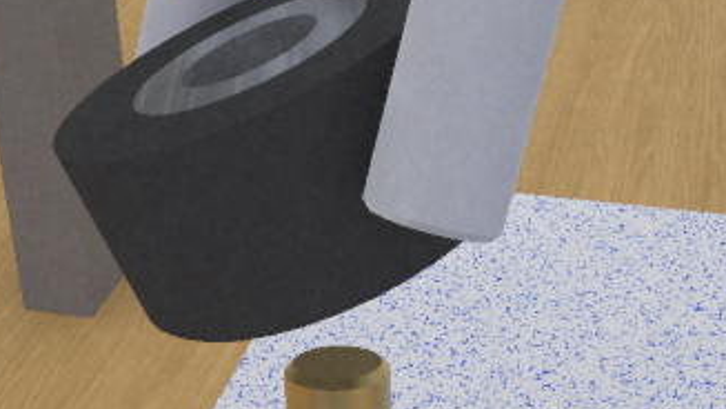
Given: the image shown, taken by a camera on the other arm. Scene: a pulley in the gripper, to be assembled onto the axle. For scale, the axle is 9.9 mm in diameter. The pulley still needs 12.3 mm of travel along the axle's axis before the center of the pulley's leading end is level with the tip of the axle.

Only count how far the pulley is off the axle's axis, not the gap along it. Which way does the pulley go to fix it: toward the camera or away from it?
Toward the camera, 2.9 mm.
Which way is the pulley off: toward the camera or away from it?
Away from the camera, 2.9 mm.
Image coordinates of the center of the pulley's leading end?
(333, 225)
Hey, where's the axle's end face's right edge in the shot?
(382, 360)
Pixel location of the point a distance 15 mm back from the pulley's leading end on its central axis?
(264, 81)
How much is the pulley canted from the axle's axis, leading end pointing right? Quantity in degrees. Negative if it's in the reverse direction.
22.5
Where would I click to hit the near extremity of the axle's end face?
(337, 378)
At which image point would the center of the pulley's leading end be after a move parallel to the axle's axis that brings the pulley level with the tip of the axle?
(336, 350)
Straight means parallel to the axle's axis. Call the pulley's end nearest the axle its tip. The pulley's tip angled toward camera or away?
away
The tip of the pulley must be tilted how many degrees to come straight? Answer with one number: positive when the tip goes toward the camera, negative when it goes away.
+7.6°
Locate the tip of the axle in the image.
(337, 361)
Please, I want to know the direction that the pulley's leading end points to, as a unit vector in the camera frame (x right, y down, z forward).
[0.39, 0.82, 0.42]
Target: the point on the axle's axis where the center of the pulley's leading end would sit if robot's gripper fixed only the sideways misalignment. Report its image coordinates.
(334, 234)
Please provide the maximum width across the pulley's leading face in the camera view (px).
409 px
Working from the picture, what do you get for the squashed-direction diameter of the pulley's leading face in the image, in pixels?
155 px
